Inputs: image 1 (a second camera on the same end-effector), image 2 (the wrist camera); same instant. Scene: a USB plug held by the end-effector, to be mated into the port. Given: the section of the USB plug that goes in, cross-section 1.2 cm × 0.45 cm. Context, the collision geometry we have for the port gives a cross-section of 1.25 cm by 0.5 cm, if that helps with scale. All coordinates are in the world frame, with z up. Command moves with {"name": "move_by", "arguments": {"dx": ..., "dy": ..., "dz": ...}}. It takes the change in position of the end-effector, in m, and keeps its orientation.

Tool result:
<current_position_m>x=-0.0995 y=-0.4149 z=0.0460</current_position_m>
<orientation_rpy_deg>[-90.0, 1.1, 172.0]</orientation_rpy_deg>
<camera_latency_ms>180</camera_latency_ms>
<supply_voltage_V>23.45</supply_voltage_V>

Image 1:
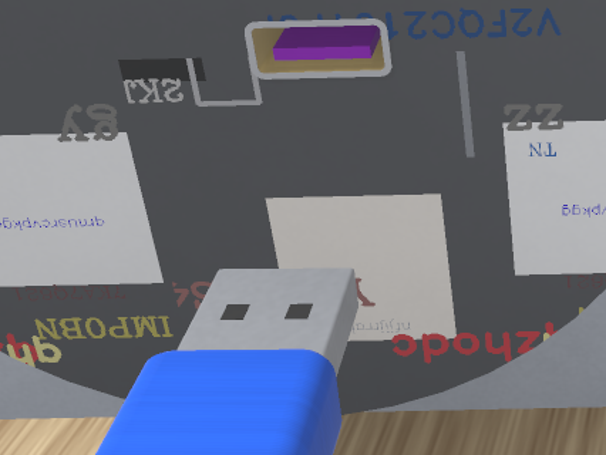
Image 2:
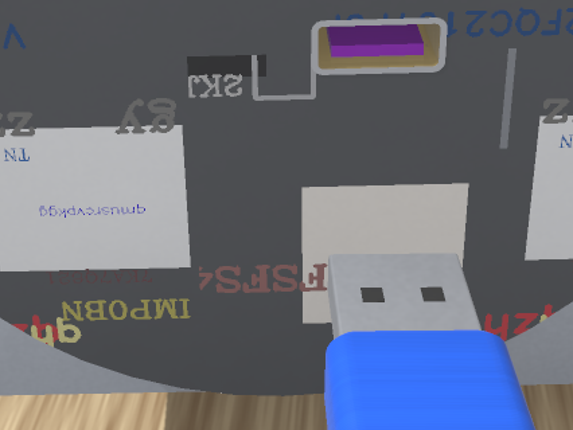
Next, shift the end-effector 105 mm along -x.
{"name": "move_by", "arguments": {"dx": -0.1050, "dy": 0.0000, "dz": 0.0000}}
